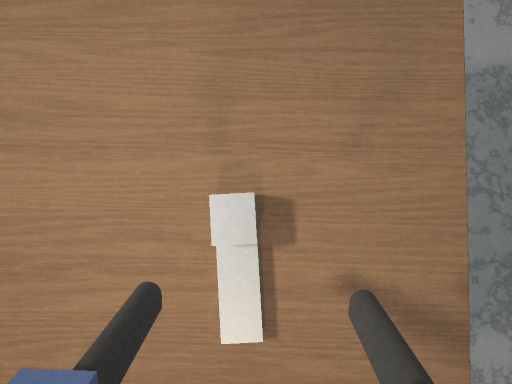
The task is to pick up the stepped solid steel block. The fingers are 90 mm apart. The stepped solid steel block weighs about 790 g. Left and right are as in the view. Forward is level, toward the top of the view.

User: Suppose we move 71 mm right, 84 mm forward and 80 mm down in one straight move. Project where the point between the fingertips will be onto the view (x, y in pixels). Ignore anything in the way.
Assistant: (347, 156)

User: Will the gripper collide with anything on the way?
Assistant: No
